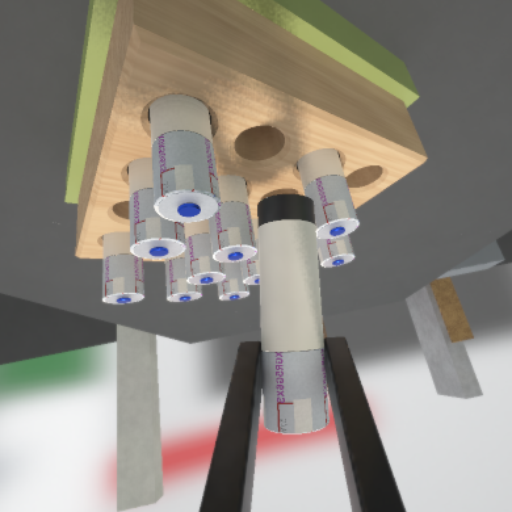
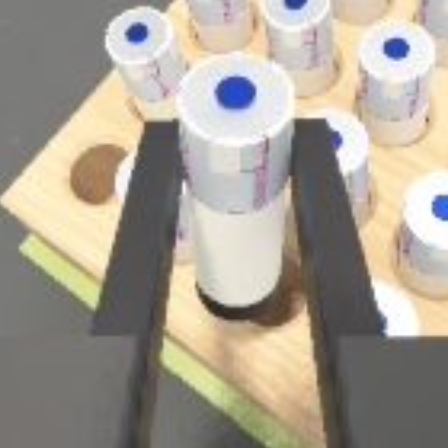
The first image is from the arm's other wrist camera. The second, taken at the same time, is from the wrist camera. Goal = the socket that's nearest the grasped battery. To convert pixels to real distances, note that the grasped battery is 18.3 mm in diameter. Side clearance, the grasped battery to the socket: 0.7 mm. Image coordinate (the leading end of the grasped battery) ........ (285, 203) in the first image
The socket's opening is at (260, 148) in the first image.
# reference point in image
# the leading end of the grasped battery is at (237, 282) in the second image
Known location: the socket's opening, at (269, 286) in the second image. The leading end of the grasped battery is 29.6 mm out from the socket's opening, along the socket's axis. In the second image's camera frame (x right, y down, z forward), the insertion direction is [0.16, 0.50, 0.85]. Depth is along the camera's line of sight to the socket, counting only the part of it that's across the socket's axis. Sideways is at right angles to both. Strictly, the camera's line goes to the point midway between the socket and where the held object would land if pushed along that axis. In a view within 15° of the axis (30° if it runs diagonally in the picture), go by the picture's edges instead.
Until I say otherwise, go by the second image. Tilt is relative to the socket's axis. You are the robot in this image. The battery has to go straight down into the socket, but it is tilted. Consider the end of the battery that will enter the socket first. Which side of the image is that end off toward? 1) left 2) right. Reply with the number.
1
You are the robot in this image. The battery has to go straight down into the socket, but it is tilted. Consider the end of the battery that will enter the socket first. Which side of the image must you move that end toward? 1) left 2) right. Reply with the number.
2
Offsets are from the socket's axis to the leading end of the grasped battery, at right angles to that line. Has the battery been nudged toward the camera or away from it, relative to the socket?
Toward it
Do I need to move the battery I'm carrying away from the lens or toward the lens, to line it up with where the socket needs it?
I need to move it away from the lens.
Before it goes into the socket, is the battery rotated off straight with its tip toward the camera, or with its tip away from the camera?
It's rotated with its tip toward the camera.
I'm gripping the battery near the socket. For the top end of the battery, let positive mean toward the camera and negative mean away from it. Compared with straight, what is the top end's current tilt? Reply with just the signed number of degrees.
-5
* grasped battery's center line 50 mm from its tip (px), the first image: (293, 366)
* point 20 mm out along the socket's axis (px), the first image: (269, 193)
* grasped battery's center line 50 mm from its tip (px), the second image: (236, 151)
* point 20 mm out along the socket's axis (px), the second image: (260, 261)
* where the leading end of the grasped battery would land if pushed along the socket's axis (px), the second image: (254, 317)
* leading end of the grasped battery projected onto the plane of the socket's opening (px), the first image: (269, 132)
